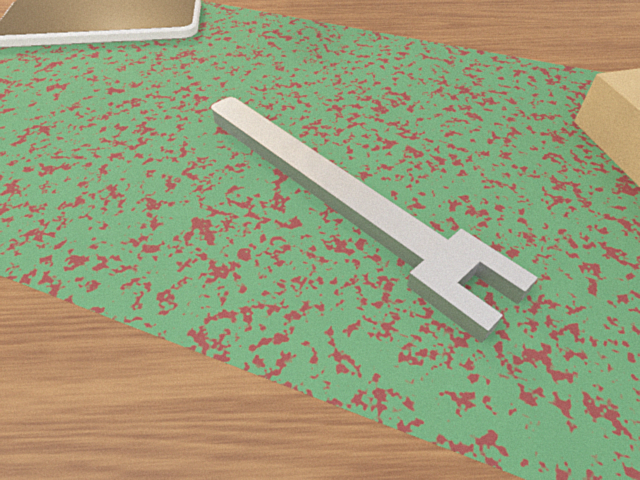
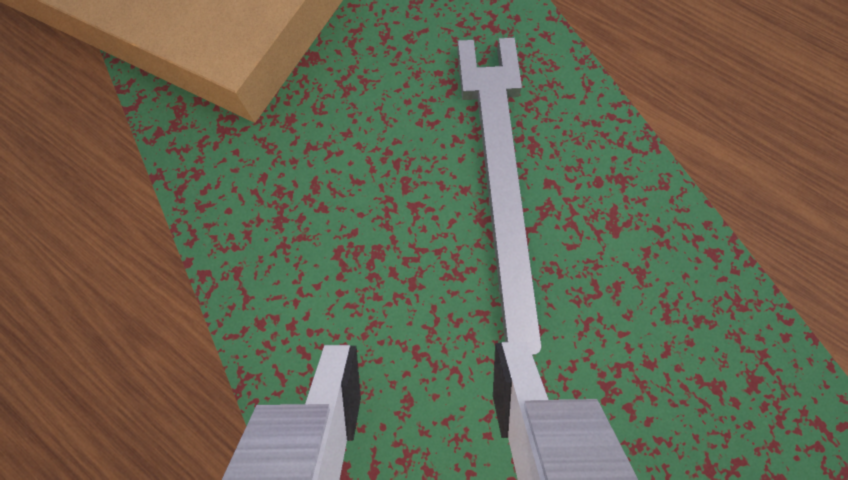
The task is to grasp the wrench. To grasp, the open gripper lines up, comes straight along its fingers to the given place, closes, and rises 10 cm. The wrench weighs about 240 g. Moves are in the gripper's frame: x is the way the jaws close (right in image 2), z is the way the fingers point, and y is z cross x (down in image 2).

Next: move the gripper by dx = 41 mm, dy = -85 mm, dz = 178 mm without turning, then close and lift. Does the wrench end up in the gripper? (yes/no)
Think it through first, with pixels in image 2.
Open fingertips: (455, 61) and (524, 60)
Their height above the table: 13 mm
Way in: clear.
The fingers overlap it by 4 mm from their tips.
Width at the pads: 34 mm
Once gripped, the pads press on it head-on.
Weight: about 240 g
Center of mass: (500, 168)
The pads can hold that.
Answer: yes
